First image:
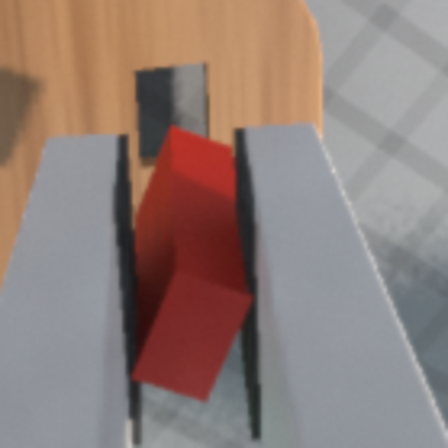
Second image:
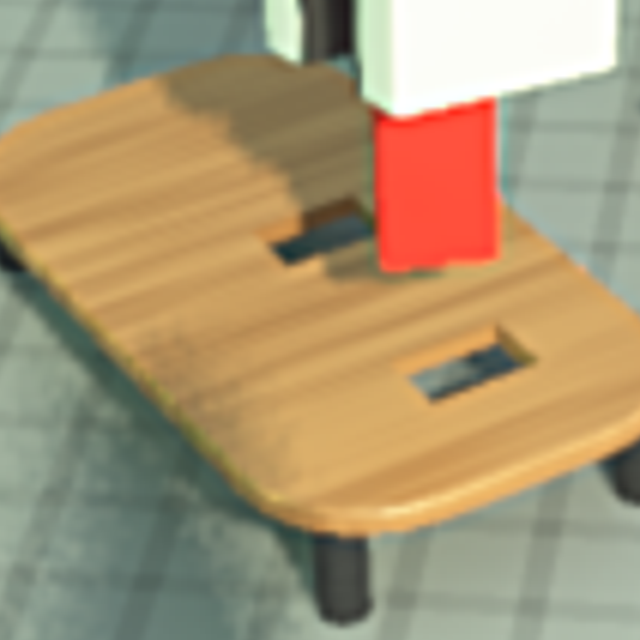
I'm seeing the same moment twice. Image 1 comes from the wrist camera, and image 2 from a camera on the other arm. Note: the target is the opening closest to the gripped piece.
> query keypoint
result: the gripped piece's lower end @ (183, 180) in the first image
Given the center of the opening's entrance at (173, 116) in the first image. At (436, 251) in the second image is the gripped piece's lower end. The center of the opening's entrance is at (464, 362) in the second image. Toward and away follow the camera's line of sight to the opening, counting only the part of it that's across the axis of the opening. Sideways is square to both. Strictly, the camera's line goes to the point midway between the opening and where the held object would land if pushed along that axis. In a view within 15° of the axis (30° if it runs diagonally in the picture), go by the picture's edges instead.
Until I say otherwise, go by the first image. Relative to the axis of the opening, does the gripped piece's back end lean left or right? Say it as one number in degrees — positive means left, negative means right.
7
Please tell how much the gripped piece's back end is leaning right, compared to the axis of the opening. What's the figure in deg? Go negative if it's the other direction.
-7
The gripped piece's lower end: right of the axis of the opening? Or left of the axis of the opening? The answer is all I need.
left
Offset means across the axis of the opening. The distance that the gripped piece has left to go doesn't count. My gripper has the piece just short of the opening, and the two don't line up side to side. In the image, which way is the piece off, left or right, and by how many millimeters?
Left, 1.8 mm
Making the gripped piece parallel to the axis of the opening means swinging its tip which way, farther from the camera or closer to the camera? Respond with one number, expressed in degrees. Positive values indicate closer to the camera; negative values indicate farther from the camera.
10
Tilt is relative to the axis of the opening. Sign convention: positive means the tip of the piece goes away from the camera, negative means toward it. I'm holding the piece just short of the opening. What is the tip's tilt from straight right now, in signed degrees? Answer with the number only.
10
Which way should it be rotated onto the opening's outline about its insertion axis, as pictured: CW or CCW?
CCW
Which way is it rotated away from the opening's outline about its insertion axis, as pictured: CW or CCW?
CW
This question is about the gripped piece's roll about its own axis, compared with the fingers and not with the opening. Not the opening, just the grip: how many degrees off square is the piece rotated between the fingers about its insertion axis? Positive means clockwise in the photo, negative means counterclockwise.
23°
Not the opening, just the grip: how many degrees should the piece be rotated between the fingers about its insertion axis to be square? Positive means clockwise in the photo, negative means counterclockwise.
-23°
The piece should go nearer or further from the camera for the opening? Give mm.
Nearer, 1.0 mm.
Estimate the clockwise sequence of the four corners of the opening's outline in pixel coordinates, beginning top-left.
(134, 70), (207, 62), (210, 159), (139, 168)
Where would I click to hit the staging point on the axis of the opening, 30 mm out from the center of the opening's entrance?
(239, 258)
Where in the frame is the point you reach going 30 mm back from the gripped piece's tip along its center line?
(190, 316)
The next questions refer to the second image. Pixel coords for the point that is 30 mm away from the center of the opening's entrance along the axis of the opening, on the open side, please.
(452, 64)
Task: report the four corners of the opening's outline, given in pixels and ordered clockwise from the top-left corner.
(388, 362), (496, 322), (541, 362), (432, 403)
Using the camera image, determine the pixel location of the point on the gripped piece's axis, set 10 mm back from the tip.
(433, 141)
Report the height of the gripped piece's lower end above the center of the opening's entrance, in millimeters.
11.5 mm
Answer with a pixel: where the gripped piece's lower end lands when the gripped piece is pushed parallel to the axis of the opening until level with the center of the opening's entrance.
(442, 361)
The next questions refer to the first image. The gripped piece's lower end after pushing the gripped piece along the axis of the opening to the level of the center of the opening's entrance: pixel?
(161, 131)
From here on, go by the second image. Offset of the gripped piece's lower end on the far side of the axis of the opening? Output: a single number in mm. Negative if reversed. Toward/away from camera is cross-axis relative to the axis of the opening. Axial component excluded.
0.4
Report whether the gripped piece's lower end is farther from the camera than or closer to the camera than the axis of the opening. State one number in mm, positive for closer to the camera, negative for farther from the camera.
-0.4
